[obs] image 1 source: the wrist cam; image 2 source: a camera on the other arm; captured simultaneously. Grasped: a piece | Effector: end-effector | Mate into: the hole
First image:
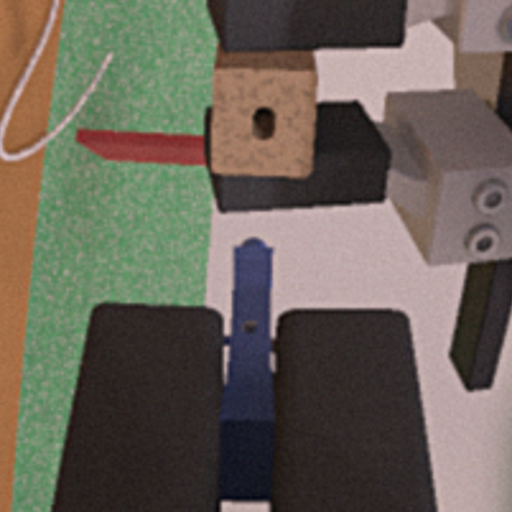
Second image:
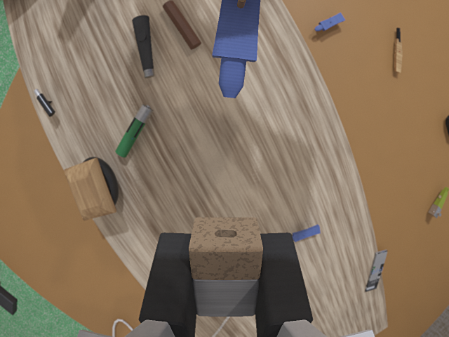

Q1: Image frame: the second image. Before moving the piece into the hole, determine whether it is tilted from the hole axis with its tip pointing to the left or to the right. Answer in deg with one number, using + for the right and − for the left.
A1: -6
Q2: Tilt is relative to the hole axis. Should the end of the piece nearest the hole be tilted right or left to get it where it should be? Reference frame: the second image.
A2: right
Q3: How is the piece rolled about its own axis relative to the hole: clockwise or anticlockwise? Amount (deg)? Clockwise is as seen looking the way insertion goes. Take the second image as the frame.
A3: 1° anticlockwise
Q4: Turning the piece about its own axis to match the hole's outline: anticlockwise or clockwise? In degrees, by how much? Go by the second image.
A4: 1° clockwise
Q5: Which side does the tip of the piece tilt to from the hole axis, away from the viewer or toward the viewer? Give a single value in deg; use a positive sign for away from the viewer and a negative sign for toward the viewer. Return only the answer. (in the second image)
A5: -1
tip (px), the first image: (253, 247)
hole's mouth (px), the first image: (263, 124)
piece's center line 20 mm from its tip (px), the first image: (249, 358)
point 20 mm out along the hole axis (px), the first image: (263, 202)
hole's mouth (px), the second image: (225, 233)
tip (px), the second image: (229, 97)
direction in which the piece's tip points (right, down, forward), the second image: [-0.11, 0.94, 0.33]
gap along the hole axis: 30.1 mm
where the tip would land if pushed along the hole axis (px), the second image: (228, 230)
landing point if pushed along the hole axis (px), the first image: (255, 119)
